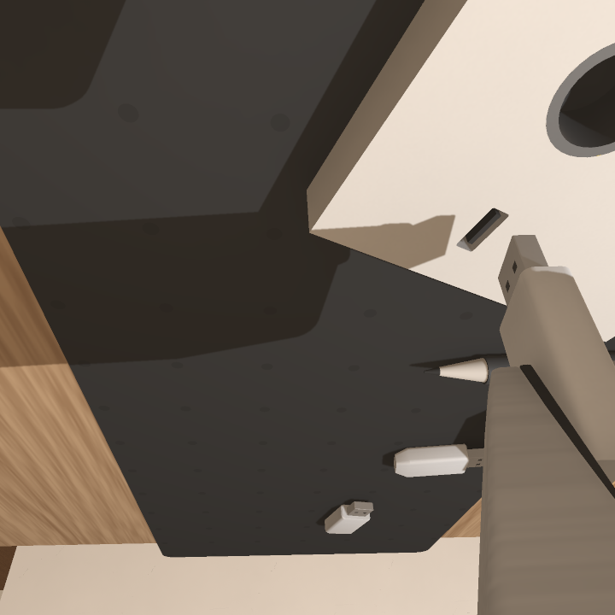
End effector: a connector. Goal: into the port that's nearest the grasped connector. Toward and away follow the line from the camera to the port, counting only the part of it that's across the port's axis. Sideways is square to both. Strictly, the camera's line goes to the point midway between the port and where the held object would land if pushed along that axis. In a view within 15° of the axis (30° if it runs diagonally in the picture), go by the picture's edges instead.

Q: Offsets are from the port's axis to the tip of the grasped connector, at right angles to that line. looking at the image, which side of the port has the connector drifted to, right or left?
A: right
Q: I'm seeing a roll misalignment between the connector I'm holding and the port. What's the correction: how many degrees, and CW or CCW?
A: 30° CW
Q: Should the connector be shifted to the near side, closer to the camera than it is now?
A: No
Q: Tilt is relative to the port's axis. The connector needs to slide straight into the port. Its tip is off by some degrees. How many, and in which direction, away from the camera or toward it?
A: 3 degrees, away from the camera.
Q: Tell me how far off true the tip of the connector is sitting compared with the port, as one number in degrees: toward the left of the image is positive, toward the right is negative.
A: -2°
